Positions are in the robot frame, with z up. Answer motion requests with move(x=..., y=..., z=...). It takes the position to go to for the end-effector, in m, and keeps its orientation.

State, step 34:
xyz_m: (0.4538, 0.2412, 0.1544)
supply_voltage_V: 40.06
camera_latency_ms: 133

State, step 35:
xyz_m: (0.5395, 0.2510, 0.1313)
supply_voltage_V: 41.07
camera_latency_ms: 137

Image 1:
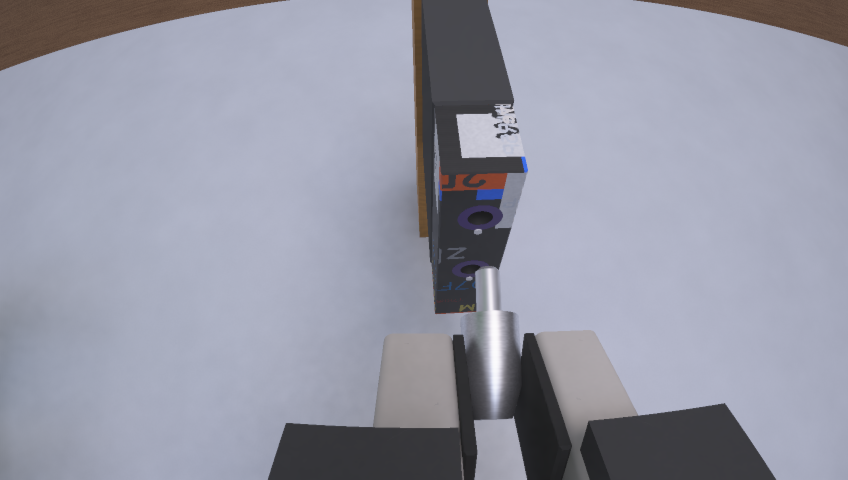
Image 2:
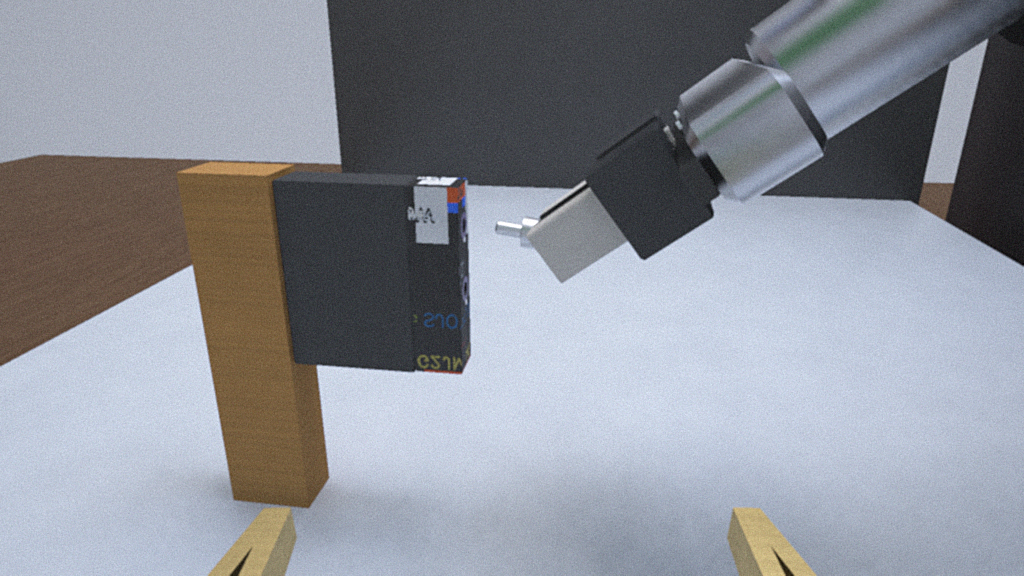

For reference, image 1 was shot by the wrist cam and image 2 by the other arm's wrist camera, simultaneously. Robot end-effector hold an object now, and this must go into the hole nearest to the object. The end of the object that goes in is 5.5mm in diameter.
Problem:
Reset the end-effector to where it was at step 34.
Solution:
move(x=0.4538, y=0.2412, z=0.1544)

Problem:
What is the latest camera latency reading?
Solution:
137 ms
